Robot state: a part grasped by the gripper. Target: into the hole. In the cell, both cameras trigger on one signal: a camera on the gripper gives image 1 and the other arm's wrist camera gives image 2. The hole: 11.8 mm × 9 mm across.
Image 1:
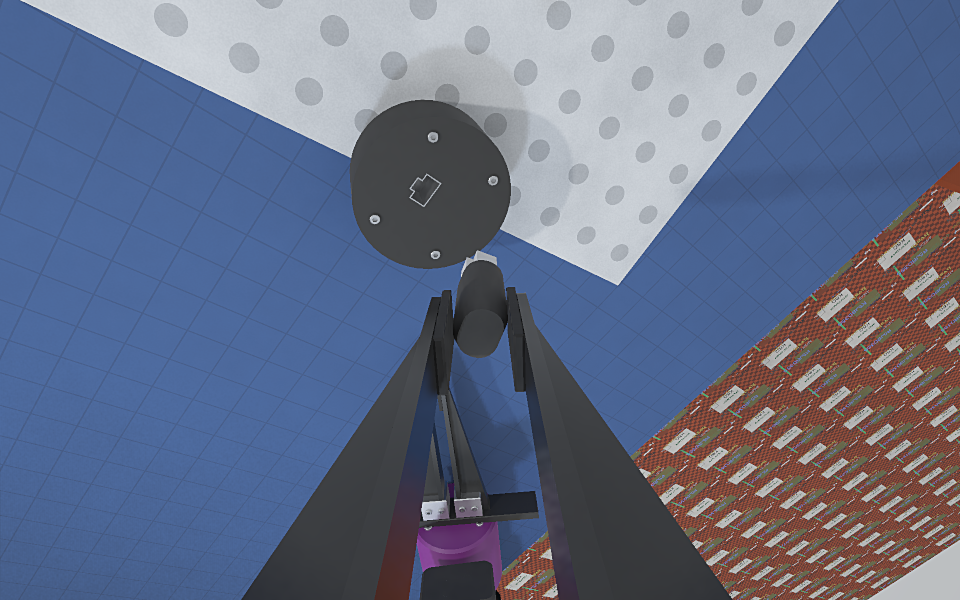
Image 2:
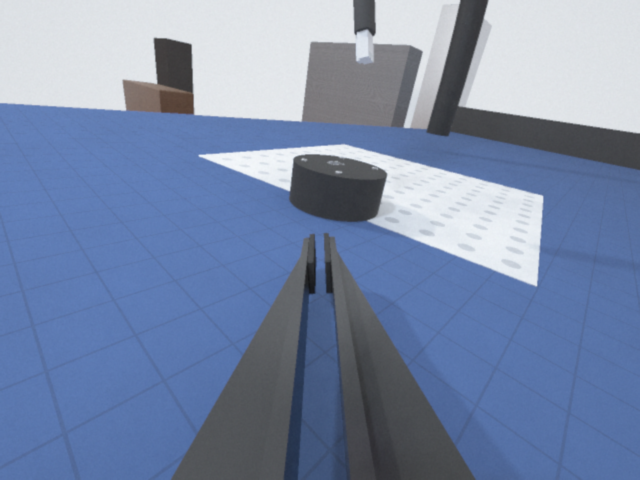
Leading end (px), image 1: (480, 269)
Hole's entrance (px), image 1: (425, 190)
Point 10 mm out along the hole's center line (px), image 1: (428, 199)
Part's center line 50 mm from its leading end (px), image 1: (480, 331)
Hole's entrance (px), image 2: (335, 163)
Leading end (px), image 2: (366, 60)
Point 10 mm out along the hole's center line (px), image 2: (338, 149)
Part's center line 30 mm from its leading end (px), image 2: (364, 6)
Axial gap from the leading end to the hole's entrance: 66.8 mm
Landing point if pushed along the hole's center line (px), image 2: (346, 165)
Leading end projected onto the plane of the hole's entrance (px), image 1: (443, 192)

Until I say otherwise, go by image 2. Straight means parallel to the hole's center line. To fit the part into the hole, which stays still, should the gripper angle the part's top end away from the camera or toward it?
Angle the top end 14 degrees toward the camera.

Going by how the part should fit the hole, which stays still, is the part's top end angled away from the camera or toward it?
The top end is angled 14 degrees away from the camera.

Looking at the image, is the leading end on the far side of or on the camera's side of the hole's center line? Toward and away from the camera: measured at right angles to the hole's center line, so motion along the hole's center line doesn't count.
Camera's side

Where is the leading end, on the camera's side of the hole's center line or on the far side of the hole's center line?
Camera's side

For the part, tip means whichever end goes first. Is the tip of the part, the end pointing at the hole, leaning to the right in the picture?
Yes

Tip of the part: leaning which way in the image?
Right

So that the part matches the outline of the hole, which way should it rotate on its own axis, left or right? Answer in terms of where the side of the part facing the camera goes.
Left

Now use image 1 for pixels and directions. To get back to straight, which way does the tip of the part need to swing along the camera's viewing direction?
Toward the camera
